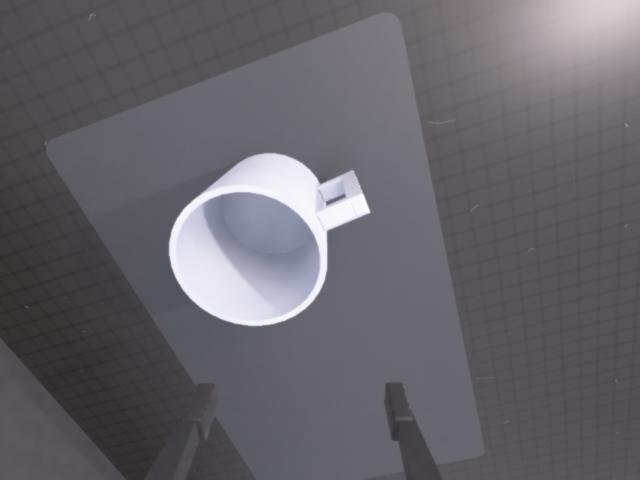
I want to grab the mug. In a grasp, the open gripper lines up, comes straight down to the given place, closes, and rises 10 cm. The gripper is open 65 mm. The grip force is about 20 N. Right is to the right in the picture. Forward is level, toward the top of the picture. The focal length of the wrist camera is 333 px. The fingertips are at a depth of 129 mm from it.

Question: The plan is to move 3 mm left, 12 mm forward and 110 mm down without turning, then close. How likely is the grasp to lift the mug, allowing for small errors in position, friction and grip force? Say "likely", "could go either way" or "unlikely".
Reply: likely

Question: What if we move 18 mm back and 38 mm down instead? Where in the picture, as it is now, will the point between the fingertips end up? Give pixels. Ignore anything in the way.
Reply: (305, 357)

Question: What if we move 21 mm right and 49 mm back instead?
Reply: (350, 474)

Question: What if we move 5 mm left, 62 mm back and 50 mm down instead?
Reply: (298, 399)

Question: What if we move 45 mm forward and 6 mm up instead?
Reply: (295, 306)
